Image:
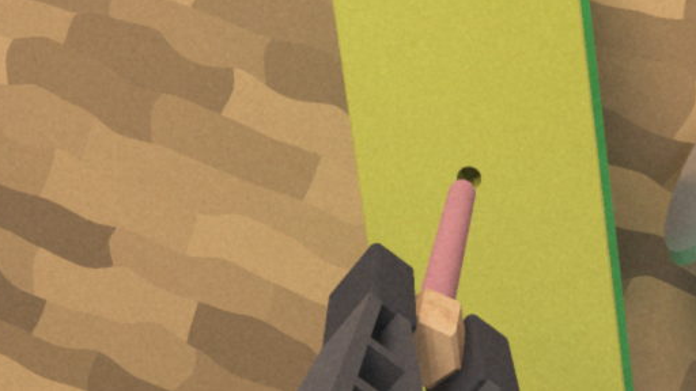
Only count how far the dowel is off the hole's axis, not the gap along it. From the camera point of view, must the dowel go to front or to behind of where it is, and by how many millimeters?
To behind, 6 mm

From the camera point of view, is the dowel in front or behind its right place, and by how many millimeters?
In front, 6 mm
